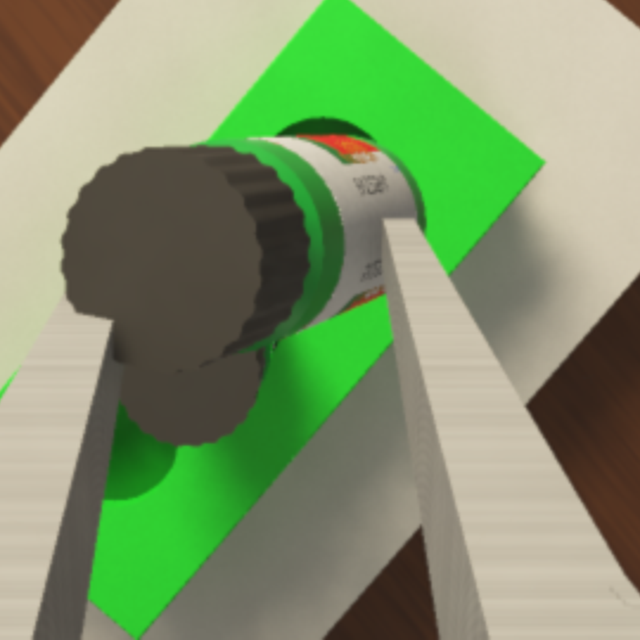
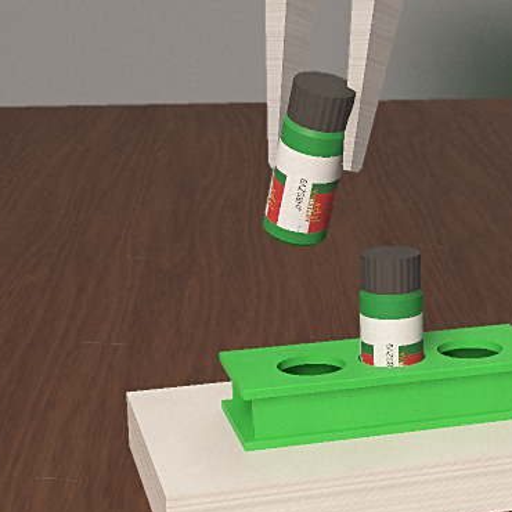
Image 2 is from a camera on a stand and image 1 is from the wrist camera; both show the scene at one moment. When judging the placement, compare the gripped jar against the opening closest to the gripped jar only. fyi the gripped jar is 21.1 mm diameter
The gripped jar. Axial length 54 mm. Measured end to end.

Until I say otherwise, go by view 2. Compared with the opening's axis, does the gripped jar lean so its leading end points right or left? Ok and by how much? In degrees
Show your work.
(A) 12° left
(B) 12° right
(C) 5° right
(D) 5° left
Leading end at (294, 233)
50 mm back along its center line: (323, 95)
If it were straight, that would be at (289, 81)
The difference has a component of 32.7 px right
At about 3.18 px/mm, that's 32.7 / 3.18 = 10.3 mm
Its tail end leans asin(10.3 / 50) = 12° that way, so its leading end points left
Final answer: A

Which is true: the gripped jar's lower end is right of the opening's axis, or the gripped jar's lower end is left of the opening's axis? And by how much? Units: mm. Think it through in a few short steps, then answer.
Leading end at (294, 233), opening at (311, 365)
Gap along the axis ≈ 44.8 mm
Pushed straight in, it lands at (298, 364)
Its miss has a component of 13.3 px left
Scale that way ≈ 3.03 px/mm
Offset = 13.3 / 3.03 = 4.4 mm
Final answer: left, 4.4 mm

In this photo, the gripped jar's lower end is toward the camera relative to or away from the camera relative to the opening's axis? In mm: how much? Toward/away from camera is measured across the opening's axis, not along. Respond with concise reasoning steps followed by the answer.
Leading end at (294, 233), opening at (311, 365)
Gap along the axis ≈ 44.8 mm
Pushed straight in, it lands at (298, 364)
Its miss has a component of 1.4 px away from the camera
Scale that way ≈ 0.9 px/mm
Offset = 1.4 / 0.9 = 1.6 mm
Final answer: away, 1.6 mm

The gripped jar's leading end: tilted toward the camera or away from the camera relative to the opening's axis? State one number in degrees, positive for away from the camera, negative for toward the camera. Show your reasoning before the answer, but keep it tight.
If it were straight, the gripped jar would be seen about 77° from end-on
It's seen about 63° from end-on
Its tail end leans 77 - 63 = 14° toward the camera, so its leading end points away from the camera
Final answer: 14
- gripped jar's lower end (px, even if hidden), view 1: (350, 218)
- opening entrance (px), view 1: (322, 186)
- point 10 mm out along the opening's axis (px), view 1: (321, 194)
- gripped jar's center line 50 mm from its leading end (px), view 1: (176, 256)
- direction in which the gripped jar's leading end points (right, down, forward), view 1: [0.38, 0.04, 0.92]
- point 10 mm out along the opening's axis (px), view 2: (310, 336)
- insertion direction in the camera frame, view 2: [-0.01, 0.97, 0.23]
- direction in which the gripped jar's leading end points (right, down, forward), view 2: [-0.25, 0.87, 0.43]
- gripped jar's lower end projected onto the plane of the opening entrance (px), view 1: (349, 177)

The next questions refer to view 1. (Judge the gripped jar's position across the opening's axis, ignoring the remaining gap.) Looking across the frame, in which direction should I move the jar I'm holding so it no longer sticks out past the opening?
To the left.

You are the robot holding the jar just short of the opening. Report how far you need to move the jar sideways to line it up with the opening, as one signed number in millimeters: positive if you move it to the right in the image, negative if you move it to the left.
-4.4 mm
